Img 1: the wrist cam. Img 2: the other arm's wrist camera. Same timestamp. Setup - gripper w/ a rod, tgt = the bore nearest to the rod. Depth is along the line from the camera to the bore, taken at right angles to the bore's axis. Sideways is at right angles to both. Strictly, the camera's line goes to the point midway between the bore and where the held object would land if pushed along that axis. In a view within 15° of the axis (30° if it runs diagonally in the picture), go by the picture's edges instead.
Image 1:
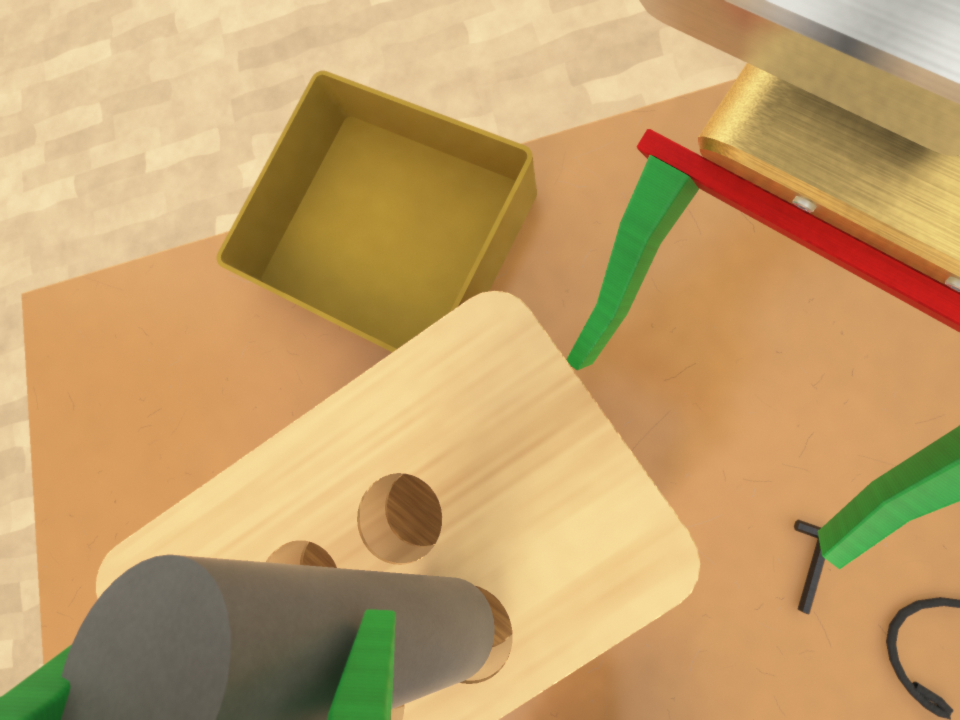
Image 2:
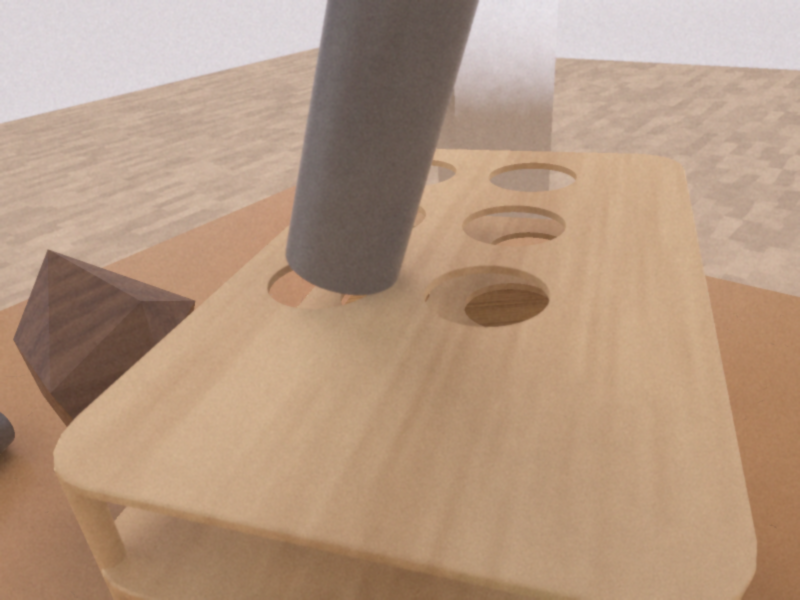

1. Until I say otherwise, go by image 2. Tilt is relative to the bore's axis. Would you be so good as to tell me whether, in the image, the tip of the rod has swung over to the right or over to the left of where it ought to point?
It has swung 16.7° over to the left.

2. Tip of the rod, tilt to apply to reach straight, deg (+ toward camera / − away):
8.2°

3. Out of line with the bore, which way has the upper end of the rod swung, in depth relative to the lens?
Toward the lens

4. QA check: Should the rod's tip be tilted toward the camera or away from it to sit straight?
The tip should be tilted 8.2° toward the camera.

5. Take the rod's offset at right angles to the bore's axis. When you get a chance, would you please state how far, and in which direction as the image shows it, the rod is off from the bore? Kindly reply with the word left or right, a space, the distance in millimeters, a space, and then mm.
right 5 mm

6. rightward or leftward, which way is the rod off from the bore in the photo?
rightward
